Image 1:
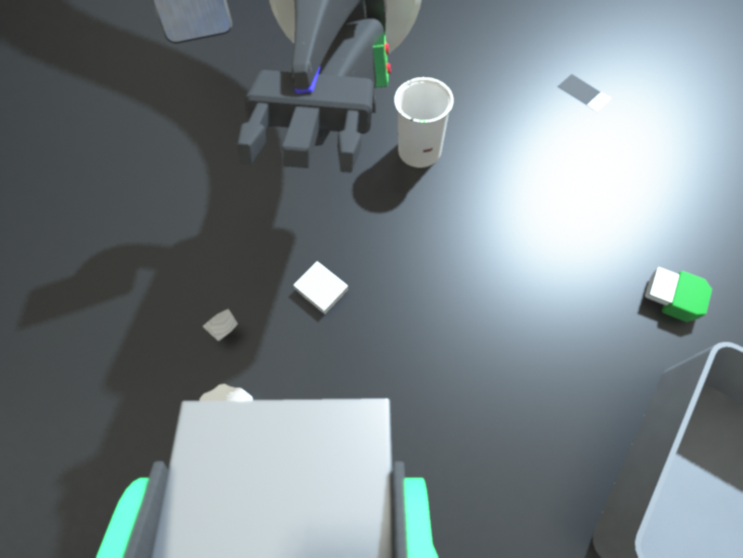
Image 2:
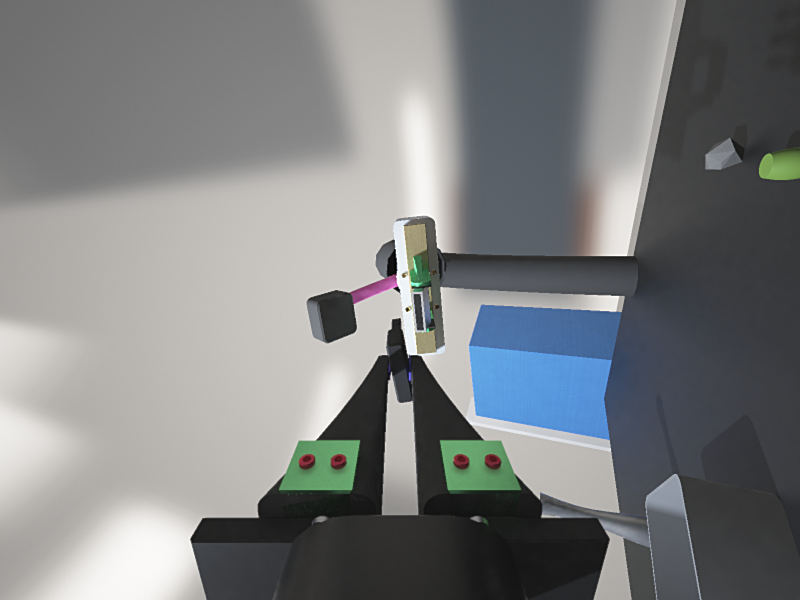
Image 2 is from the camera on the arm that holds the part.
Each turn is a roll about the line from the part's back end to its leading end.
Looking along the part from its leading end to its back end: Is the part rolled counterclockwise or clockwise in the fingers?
Clockwise
